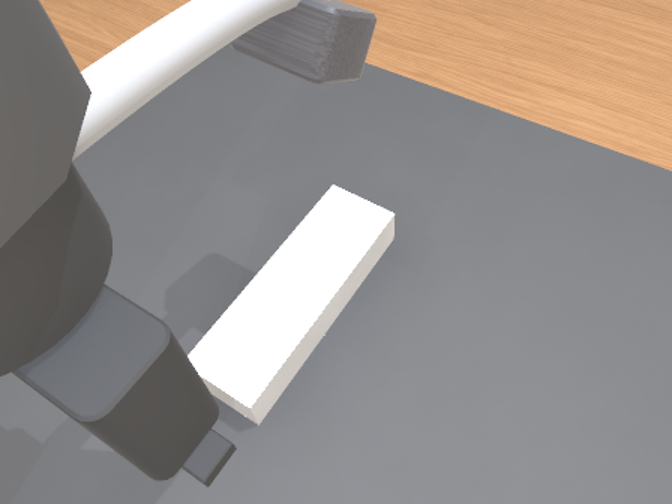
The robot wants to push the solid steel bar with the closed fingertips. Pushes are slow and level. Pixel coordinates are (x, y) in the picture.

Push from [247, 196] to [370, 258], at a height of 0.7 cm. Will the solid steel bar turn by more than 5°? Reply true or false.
true
